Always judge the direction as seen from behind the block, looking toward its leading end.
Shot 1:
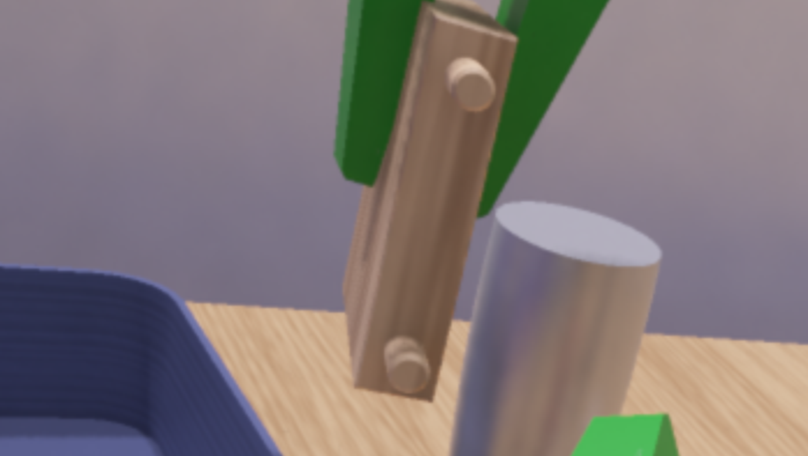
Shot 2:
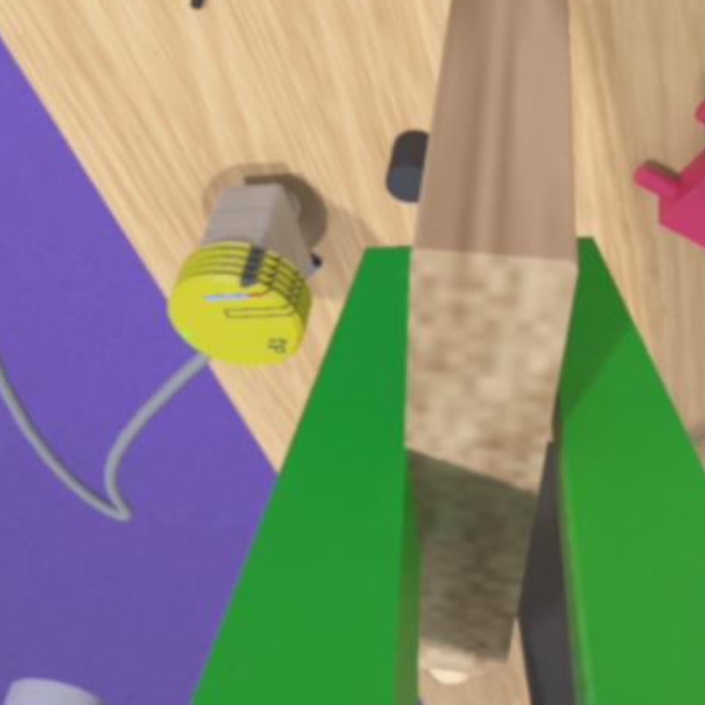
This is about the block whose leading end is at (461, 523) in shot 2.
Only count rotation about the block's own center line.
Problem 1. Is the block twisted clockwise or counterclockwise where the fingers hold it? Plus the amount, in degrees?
Clockwise, 4 degrees
